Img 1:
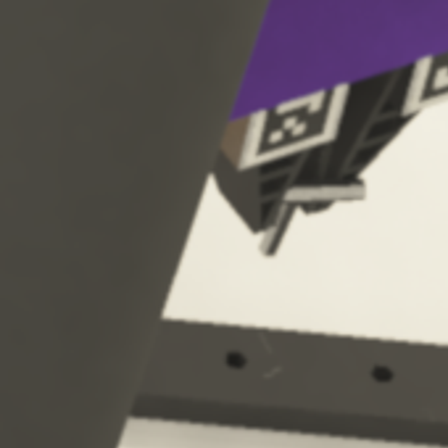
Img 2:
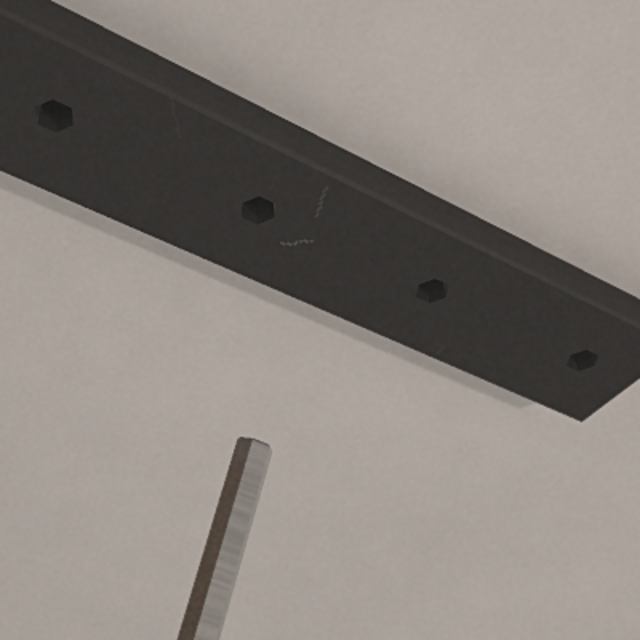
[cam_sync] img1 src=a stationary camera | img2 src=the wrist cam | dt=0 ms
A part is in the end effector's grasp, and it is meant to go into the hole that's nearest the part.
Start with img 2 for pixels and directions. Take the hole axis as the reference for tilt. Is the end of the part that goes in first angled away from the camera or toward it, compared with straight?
toward
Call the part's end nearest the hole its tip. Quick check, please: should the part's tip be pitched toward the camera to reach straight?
No
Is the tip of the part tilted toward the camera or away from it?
toward
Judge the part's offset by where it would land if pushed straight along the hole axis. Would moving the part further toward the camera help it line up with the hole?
Yes
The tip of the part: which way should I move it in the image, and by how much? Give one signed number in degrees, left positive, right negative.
18°
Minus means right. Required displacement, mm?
-0.8 mm
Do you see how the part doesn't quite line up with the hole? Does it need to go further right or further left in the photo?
It needs to go further right.
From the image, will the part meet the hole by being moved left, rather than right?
No
